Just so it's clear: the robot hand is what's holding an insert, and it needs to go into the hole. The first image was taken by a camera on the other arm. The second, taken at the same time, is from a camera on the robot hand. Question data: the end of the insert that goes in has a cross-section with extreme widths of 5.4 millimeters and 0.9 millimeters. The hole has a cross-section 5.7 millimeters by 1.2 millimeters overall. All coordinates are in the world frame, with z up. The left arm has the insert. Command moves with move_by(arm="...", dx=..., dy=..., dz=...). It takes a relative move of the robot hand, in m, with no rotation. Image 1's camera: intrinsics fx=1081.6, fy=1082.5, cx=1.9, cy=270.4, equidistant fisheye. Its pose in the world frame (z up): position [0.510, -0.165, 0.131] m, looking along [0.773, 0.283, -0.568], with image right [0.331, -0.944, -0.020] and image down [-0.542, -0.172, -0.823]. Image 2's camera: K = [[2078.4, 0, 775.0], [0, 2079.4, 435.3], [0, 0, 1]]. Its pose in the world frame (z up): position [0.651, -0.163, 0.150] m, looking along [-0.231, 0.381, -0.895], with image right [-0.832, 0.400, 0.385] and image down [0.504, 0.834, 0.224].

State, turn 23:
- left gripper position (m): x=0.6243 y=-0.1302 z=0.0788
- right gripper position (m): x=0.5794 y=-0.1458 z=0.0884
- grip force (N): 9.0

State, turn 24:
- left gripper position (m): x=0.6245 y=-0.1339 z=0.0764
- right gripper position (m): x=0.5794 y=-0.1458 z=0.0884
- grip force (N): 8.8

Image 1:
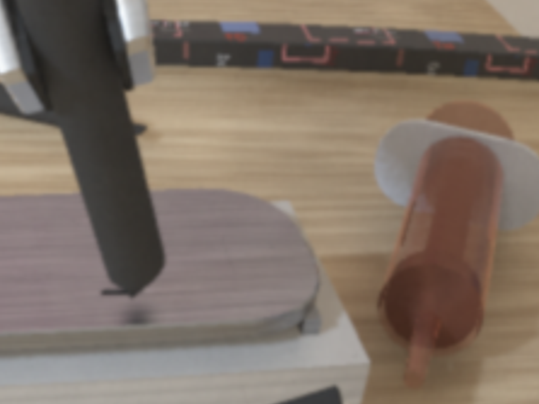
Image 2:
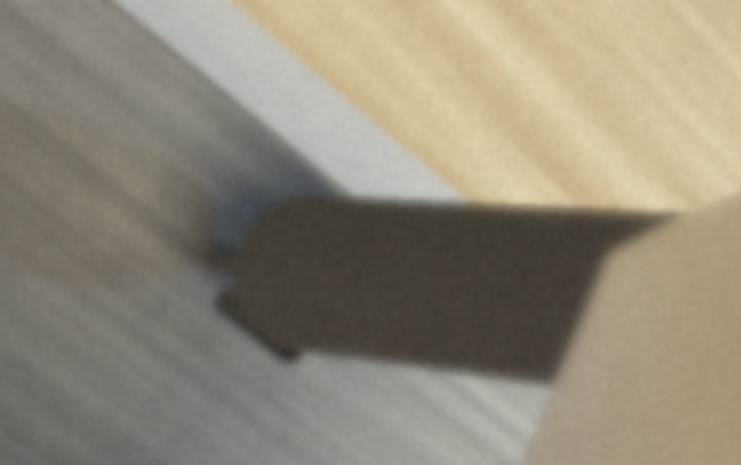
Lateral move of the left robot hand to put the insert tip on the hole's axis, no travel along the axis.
move_by(arm="left", dx=0.0009, dy=0.0038, dz=0.0000)
